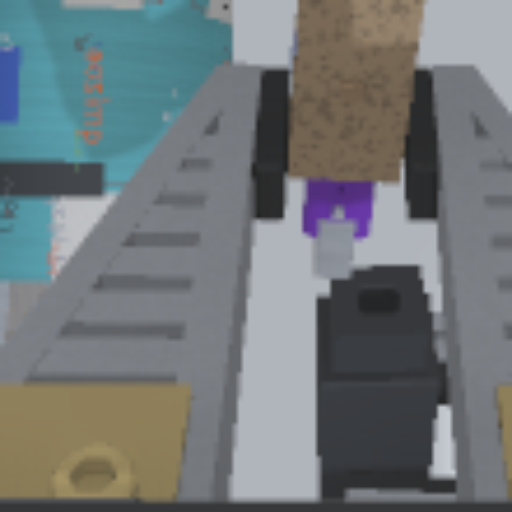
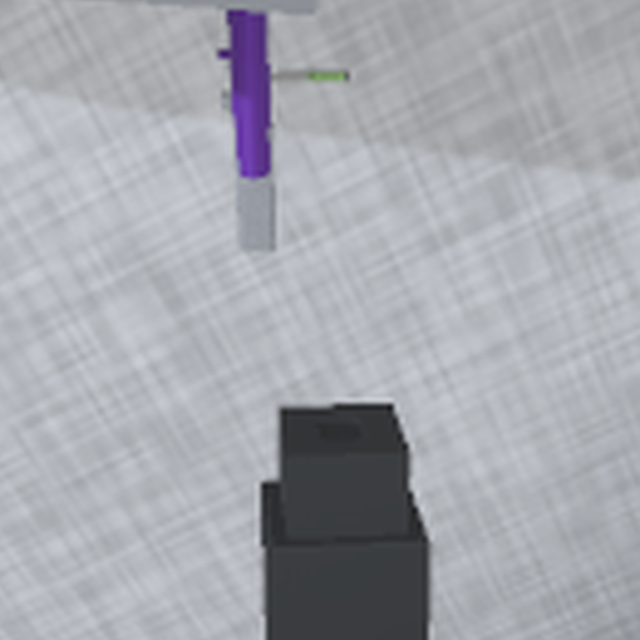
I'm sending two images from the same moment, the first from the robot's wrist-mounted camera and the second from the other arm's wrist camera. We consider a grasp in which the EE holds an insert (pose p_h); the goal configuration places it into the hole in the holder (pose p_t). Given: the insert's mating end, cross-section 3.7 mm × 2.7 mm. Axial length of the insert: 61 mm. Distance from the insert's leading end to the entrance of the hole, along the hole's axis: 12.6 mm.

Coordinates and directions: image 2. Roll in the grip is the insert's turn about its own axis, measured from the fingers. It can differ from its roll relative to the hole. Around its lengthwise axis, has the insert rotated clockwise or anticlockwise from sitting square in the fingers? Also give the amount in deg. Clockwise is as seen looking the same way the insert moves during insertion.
Can't tell exactly from this view: probably between 21.0° clockwise and 11.0° anticlockwise. I'd look again from closer, or from another side.

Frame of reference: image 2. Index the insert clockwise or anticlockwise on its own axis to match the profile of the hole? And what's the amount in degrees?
Can't tell exactly from this view: somewhere between 8.0° clockwise and 24.0° anticlockwise. I'd look again from closer, or from another side.

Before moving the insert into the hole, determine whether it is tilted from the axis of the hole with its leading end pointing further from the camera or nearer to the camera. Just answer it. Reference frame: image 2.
further

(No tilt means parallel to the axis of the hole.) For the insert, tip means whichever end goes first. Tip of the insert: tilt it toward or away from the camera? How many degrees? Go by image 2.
Toward, 3.2°

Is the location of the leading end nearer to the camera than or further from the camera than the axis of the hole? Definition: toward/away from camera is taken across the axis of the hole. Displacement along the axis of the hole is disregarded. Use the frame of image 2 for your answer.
further
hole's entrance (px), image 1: [378, 299]
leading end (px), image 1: [332, 267]
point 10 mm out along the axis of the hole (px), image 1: [381, 239]
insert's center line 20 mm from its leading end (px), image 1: [346, 125]
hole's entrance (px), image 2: [341, 428]
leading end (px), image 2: [258, 244]
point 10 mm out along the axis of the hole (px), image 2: [340, 296]
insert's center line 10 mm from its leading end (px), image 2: [251, 102]
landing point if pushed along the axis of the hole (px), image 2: [263, 406]
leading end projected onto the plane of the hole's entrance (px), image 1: [331, 344]

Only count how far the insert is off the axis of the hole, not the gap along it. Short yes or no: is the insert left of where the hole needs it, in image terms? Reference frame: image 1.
Yes

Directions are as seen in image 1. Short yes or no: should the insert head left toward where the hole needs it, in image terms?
No
